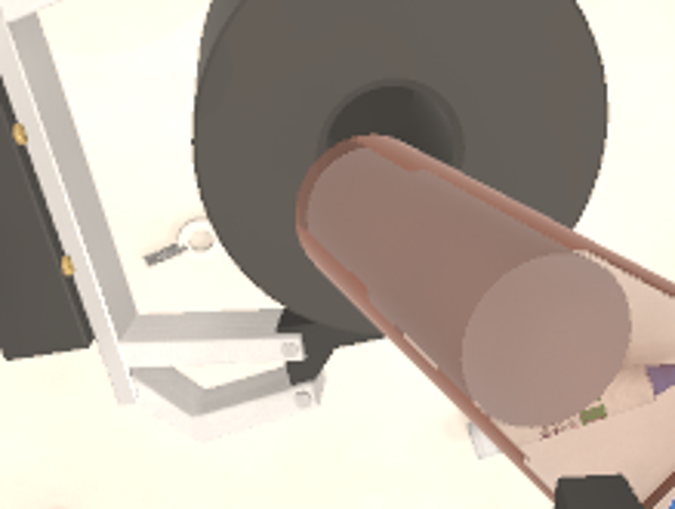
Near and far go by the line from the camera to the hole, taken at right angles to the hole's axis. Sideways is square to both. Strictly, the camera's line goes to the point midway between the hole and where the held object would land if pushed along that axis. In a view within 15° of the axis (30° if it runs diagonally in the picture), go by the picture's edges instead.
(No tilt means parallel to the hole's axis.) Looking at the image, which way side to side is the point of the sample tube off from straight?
Left

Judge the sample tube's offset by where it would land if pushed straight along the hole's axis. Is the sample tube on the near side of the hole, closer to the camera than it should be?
Yes

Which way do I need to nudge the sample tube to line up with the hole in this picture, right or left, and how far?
Right, 8.8 mm

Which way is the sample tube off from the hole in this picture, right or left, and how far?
Left, 8.8 mm
